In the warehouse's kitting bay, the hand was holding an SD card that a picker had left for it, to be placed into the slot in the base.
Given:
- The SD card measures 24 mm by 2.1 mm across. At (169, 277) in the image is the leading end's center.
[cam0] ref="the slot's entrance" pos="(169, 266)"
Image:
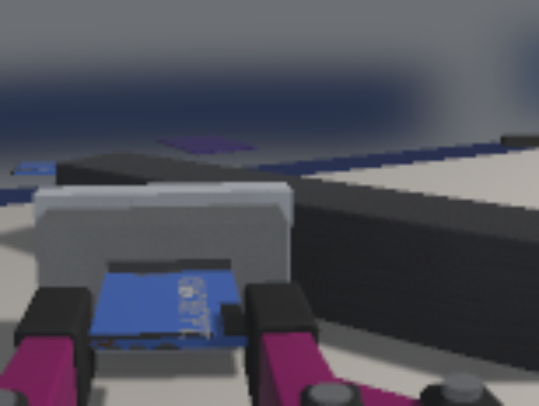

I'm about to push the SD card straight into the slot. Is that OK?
Yes. It's lined up and straight, so slide it straight in.
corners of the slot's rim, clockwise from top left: (107, 261), (231, 258), (231, 271), (107, 274)
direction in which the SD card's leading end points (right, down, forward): [-0.02, -0.16, 0.99]
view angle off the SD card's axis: 18 degrees
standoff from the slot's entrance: 7.4 mm
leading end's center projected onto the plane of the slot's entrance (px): (169, 265)
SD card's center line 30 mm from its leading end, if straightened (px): (167, 338)
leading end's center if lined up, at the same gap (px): (169, 278)
